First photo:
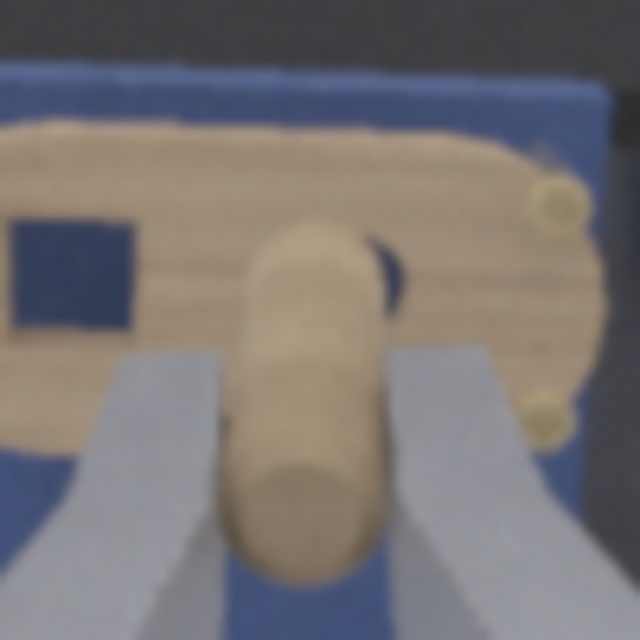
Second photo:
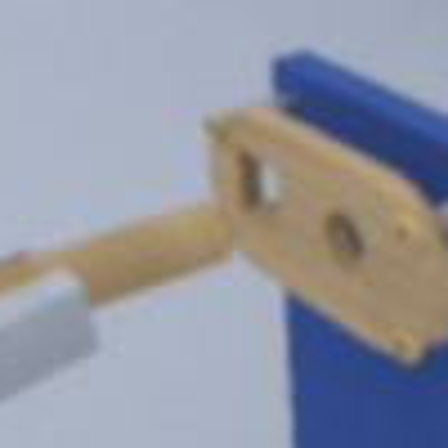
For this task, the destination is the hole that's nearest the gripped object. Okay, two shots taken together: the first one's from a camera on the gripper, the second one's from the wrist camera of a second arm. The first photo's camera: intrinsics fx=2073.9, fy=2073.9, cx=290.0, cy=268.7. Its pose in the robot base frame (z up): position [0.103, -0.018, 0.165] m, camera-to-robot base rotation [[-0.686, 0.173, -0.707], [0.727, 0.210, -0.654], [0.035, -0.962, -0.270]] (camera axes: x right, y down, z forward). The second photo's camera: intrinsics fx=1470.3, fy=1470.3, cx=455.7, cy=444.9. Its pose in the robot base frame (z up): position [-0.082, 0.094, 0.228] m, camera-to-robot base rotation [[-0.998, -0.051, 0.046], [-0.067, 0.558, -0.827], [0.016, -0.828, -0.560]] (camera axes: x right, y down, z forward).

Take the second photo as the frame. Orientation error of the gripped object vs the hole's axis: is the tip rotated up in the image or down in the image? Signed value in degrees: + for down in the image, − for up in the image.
-1.0
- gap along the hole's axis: 0.023 m
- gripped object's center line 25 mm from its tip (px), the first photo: (310, 379)
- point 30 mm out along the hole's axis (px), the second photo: (203, 289)
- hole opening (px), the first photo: (351, 291)
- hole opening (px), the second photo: (343, 241)
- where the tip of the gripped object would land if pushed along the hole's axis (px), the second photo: (328, 194)
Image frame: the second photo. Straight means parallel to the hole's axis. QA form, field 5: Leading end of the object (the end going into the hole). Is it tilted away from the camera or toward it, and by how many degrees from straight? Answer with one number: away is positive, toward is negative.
-3.2°
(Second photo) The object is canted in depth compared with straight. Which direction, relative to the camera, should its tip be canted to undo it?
Away from the camera
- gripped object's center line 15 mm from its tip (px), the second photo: (146, 254)
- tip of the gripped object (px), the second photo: (223, 227)
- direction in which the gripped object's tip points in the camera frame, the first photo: [0.03, -0.31, 0.95]
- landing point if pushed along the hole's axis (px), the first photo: (312, 214)
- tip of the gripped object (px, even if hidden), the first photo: (317, 276)
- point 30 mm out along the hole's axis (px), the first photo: (363, 390)
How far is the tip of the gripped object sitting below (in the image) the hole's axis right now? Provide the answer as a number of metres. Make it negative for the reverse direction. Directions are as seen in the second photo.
-0.009
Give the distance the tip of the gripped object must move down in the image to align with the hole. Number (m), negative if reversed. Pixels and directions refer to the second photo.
0.009
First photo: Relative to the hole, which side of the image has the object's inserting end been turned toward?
Right
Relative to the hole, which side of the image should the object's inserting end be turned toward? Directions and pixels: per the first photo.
Left
